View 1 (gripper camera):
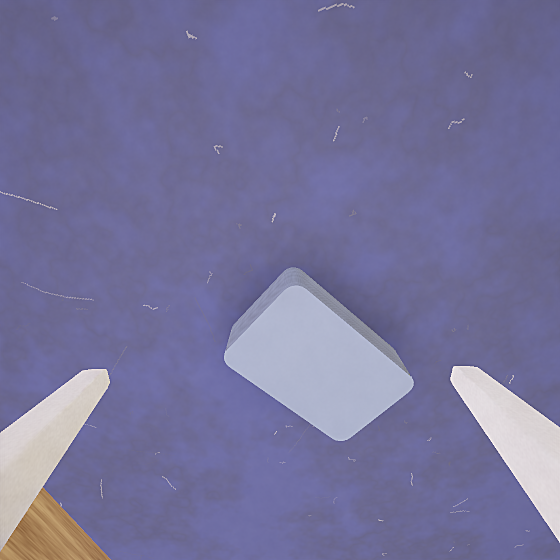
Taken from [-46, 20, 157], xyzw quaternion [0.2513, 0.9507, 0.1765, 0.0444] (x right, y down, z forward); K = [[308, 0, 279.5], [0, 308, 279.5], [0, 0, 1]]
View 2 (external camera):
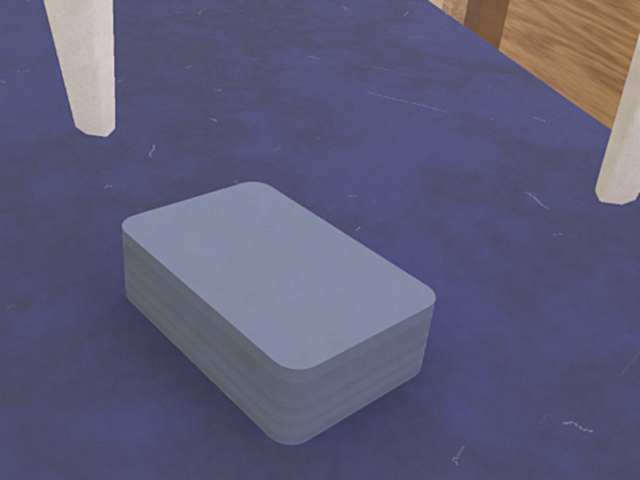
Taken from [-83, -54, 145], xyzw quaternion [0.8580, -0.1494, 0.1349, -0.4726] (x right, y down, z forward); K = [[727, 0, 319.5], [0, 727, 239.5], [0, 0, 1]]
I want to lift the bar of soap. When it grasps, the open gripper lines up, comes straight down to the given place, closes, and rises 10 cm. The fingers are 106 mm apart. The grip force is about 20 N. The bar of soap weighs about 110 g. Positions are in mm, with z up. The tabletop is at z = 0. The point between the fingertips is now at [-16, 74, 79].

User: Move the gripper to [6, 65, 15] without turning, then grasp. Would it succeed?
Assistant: No
